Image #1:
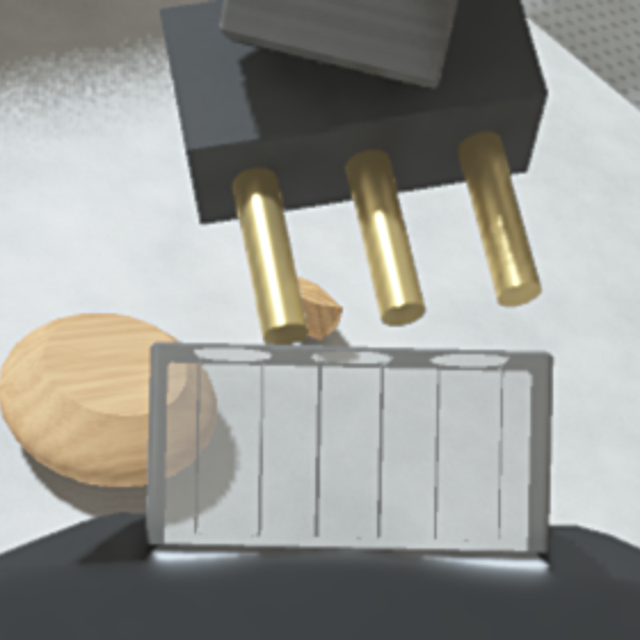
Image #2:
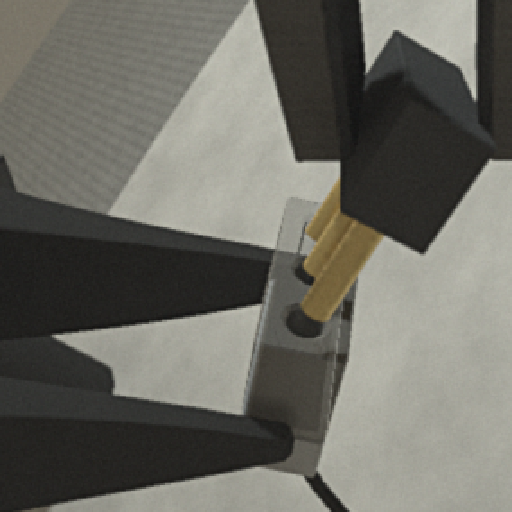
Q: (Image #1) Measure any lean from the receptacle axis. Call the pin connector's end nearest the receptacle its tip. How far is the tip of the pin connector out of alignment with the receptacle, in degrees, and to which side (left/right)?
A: 13 degrees, right
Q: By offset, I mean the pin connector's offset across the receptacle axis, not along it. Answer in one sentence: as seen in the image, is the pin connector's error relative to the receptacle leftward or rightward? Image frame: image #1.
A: Its error is rightward.
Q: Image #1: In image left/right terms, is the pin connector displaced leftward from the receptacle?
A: No
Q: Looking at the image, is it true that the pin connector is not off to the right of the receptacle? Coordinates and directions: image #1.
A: No
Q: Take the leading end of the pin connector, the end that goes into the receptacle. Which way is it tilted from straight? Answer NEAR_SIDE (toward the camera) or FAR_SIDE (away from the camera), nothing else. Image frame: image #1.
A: NEAR_SIDE
